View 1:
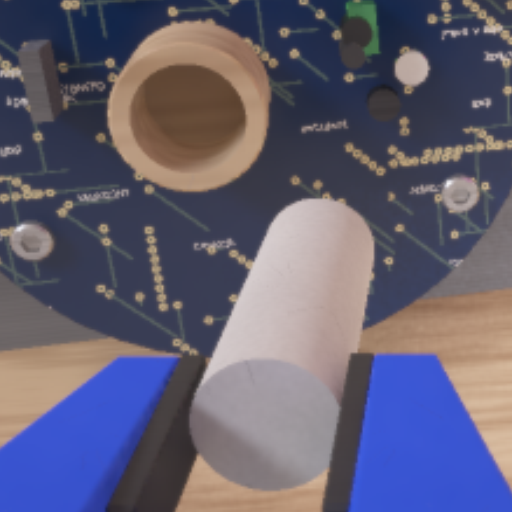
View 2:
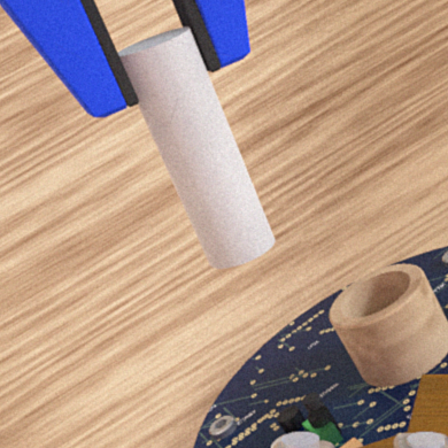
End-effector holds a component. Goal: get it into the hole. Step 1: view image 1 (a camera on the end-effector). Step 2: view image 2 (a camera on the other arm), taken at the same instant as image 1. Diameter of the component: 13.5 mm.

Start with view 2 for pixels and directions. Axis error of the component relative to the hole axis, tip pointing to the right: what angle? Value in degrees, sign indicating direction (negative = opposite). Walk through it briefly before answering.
Tip at (242,251)
30 mm back along its center line: (177,100)
If it were straight, that would be at (156,111)
The difference has a component of 23.1 px to the right
At about 5.65 px/mm, that's 23.1 / 5.65 = 4.1 mm
Its rear end leans asin(4.1 / 30) = 8° that way, so its tip points to the left
So: -8
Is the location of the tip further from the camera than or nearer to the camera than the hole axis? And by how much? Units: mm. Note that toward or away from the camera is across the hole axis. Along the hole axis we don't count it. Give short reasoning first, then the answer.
View 2: tip at (242,251), hole at (375,293)
View 1: tip at (320,249), hole at (188,119)
Let g be the gap along the axis, d the offset away from view 2's camera, and s the offset to the right in view 2
s ≈ -18.5 mm
In view 2 it looks 19.2 mm out along the axis: 0.9 g + 0.43 d + 0.02 s = 19.2
In view 1 it looks 9.9 mm out along the axis: 0.28 g + 0.94 d + 0.2 s = 9.9
Solving: g = 17.3 mm, d = 9.3 mm
So: 9.3 mm further
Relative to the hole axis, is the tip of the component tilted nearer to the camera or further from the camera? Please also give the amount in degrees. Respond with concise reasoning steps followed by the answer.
If it were straight, the component would be seen about 70° from end-on
It's seen about 71° from end-on
Its rear end leans 71 - 70 = 1° further from the camera, so its tip points nearer to the camera
So: 1 degree nearer
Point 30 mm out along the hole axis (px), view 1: (162,195)
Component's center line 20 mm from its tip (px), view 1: (298,321)
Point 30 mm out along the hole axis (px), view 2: (303,159)
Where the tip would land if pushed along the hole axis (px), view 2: (285,322)
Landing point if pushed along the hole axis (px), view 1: (317,201)
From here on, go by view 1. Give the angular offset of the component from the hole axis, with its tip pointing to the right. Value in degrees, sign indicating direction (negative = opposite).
8
